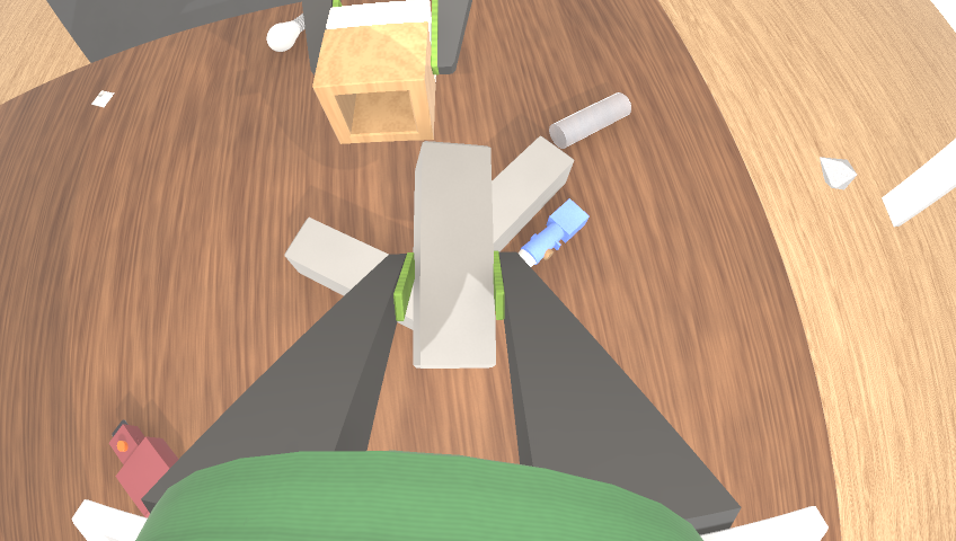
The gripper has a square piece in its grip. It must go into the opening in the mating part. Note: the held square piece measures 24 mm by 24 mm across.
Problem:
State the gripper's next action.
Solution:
Swing the square piece's back end 5° toward the camera, pivoting on its tip. Roll it 13° counterclockwise, as seen from its back end. Move the square piece 27 mm left and 14 mm toward the camera. Then push it straight in.
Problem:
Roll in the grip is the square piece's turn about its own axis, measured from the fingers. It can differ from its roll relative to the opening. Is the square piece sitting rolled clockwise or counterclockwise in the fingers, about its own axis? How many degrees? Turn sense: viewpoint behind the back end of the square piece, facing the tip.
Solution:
clockwise, 13°
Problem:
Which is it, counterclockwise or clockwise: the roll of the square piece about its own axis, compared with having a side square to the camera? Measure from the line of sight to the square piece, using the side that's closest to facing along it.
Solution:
clockwise
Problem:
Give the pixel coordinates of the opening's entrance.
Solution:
(377, 115)
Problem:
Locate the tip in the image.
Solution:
(450, 156)
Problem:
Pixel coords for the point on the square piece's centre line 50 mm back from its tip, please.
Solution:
(451, 290)
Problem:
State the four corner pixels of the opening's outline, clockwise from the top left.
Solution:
(333, 96), (408, 91), (416, 132), (350, 135)
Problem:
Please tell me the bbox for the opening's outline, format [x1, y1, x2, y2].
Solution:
[333, 91, 416, 135]
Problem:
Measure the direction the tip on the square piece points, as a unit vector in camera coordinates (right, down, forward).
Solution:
[-0.02, -0.98, 0.21]
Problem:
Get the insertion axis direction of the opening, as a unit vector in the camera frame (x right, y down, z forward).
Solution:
[-0.02, -0.96, 0.28]
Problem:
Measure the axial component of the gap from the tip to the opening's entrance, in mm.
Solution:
7 mm
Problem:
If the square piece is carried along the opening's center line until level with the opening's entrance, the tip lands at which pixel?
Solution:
(451, 139)
